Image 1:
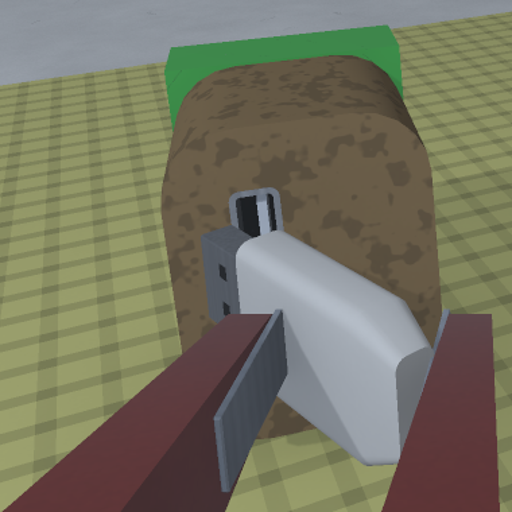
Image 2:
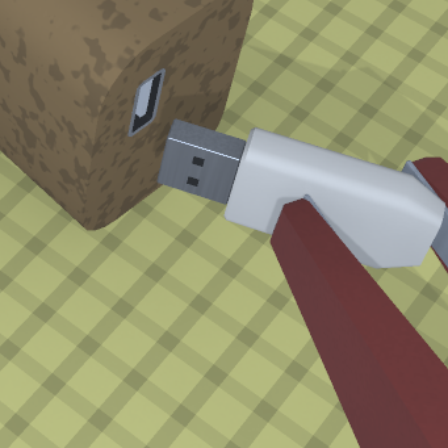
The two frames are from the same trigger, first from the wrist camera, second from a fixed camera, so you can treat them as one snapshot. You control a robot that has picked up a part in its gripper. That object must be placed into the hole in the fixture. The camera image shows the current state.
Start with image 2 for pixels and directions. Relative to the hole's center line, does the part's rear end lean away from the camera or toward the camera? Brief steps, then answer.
If it were straight, the part would be seen about 70° from end-on
It's seen about 87° from end-on
Its rear end leans 87 - 70 = 17° away from the camera, so its leading end points toward the camera
Answer: Away

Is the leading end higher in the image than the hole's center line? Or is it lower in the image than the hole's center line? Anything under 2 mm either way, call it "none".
Lower

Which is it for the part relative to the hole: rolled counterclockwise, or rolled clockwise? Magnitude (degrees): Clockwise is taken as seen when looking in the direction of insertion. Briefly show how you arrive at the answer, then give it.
Across its leading end, its midline runs from (161, 160) to (168, 140)
Matched to the hole, that would run from (161, 161) to (168, 140)
So it's rolled about 2° clockwise
Answer: Clockwise, 2°

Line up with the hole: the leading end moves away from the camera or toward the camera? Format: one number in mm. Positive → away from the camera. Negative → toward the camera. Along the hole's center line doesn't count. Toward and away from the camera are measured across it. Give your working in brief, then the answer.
Image 2: leading end at (165, 150), hole at (146, 103)
Image 1: leading end at (220, 270), hole at (258, 236)
Let g be the gap along the axis, d the offset away from image 2's camera, and s the offset downward in image 2
s ≈ 4.0 mm
In image 2 it looks 7.3 mm out along the axis: 0.93 g + 0.37 d = 7.3
In image 1 it looks -5.0 mm across the axis (right is positive): 0.63 d - 0.78 s = -5.0
Solving: g = 9.0 mm, d = -3.0 mm
Answer: 3.0

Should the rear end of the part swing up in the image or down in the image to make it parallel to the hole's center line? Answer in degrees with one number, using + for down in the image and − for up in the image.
23

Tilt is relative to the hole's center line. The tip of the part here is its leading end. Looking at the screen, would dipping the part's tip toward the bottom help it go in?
No

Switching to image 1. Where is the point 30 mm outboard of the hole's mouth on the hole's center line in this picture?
(261, 347)

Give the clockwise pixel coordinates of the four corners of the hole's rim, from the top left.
(234, 198), (272, 192), (282, 272), (245, 279)

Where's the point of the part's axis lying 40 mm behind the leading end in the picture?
(399, 393)

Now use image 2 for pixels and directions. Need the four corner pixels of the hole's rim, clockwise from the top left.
(140, 86), (161, 71), (151, 118), (131, 133)

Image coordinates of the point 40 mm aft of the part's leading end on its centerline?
(411, 228)

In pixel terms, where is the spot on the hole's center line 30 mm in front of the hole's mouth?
(283, 216)

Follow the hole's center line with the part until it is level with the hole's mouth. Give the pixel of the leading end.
(125, 117)

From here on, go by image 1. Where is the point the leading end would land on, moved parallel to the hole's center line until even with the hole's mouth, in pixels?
(222, 241)

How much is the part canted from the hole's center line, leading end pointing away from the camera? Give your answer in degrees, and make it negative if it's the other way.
4

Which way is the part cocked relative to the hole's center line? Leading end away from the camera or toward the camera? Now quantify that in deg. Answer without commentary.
Away, 4°
